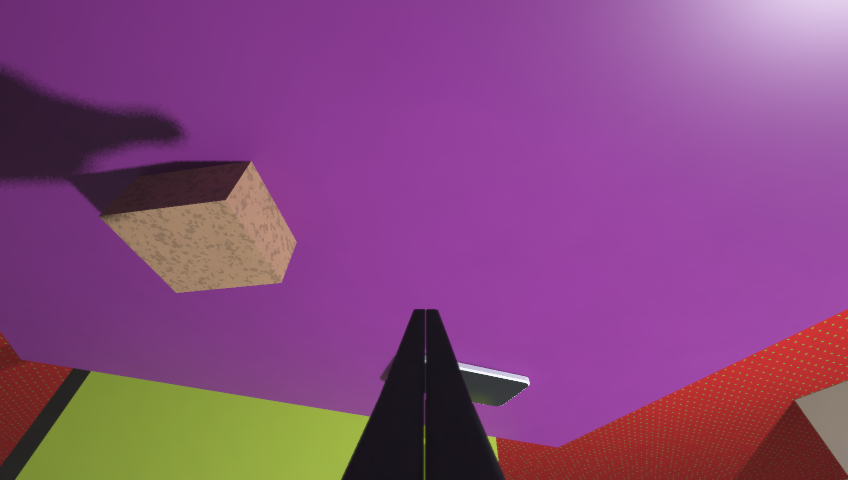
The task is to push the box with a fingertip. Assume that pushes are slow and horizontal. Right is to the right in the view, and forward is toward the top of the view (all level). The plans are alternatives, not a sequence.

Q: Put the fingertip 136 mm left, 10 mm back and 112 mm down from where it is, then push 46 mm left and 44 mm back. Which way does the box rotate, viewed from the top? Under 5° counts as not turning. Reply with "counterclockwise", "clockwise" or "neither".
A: counterclockwise

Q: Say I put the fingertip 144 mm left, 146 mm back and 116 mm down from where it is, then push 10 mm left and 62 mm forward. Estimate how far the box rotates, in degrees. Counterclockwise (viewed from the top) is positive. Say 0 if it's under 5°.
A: -15

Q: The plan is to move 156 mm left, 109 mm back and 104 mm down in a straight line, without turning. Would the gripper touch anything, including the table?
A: Yes.

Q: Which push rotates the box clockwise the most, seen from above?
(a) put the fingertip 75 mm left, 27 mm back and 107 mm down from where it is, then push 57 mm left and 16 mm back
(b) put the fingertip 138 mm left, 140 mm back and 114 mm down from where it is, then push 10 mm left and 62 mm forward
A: (b)

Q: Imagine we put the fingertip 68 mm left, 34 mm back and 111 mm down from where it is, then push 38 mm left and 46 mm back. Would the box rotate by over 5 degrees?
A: Yes

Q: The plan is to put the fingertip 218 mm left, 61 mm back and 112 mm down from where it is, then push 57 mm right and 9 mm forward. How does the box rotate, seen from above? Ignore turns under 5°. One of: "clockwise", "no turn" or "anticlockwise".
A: clockwise

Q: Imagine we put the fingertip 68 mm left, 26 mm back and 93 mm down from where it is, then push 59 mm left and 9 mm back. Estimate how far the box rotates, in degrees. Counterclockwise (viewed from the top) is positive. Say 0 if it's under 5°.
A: 17

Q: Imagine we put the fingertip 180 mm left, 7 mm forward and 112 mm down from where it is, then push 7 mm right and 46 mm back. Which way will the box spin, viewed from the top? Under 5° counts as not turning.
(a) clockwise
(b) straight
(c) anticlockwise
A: c

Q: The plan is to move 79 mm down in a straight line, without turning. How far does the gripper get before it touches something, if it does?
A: All the way

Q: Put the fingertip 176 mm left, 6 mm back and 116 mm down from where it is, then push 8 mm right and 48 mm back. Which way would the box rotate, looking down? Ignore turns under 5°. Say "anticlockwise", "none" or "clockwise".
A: anticlockwise

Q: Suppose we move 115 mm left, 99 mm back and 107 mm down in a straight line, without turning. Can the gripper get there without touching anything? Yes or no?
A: No
